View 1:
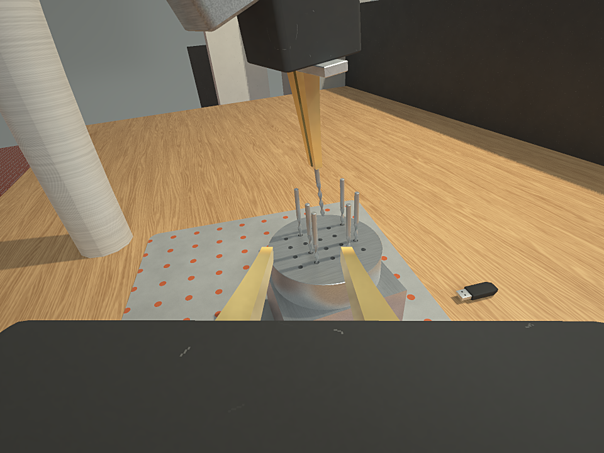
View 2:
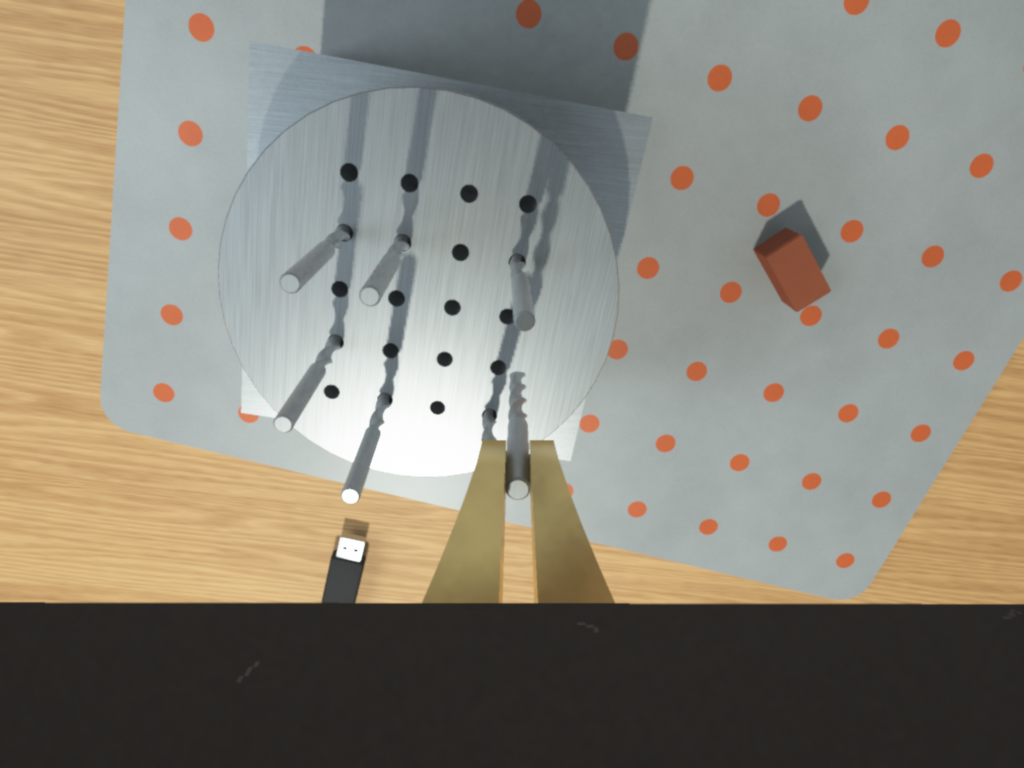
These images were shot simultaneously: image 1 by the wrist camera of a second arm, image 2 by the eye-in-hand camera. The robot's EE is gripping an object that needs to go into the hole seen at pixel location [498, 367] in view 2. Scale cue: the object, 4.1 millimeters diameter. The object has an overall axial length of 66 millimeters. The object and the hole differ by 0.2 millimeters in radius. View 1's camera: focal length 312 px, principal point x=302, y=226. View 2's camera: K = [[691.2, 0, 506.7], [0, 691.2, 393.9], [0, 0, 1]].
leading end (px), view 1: x=322, y=215
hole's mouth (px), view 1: x=328, y=228
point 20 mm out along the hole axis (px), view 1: x=328, y=210
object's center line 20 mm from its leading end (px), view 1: x=320, y=198
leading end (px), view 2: x=517, y=375
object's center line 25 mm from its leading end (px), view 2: x=517, y=407
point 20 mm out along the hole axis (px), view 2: x=498, y=397
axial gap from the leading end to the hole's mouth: 13 mm
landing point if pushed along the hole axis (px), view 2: x=516, y=356
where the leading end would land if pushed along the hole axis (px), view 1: x=323, y=226
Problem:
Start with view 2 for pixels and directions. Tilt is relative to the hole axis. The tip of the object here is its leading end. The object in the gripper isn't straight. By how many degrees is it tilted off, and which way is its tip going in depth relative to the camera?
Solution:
6°, tip away from the camera
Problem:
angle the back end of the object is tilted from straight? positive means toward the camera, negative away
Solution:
+6°
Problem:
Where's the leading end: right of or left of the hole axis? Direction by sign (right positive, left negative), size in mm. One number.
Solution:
5
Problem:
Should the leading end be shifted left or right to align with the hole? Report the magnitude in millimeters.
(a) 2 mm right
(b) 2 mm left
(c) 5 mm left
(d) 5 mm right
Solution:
c
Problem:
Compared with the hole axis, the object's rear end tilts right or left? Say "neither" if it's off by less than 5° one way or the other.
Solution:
neither
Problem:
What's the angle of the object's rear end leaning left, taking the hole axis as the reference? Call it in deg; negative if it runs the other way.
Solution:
1
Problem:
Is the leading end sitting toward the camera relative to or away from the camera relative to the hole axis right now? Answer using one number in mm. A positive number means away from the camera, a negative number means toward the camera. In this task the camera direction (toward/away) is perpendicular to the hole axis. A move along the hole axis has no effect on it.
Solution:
-3
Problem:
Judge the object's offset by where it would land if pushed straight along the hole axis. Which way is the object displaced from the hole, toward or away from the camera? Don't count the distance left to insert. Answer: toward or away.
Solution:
toward
